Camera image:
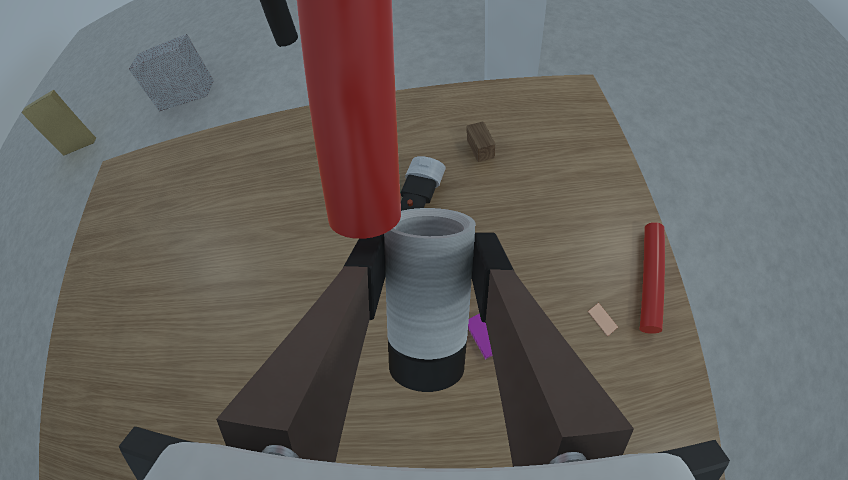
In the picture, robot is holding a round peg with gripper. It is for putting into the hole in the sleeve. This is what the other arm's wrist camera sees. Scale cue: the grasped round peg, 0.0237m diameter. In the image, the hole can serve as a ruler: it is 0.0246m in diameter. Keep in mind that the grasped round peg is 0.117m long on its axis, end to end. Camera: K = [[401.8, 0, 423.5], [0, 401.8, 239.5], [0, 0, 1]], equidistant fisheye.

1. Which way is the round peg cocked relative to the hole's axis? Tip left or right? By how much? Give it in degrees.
2° right

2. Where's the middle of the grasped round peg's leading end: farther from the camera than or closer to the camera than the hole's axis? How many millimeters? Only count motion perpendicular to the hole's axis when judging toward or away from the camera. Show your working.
Tip at (364, 215), hole at (429, 221)
Gap along the axis ≈ 6.5 mm
Pushed straight in, it lands at (365, 234)
Its miss has a component of 12.0 px closer to the camera
Scale that way ≈ 1.01 px/mm
Offset = 12.0 / 1.01 = 11.9 mm
=> 11.9 mm closer

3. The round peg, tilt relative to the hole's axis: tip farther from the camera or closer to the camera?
farther
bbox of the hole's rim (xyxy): [395, 211, 464, 234]
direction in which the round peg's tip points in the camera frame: [0.01, 0.78, 0.63]
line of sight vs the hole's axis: 71°
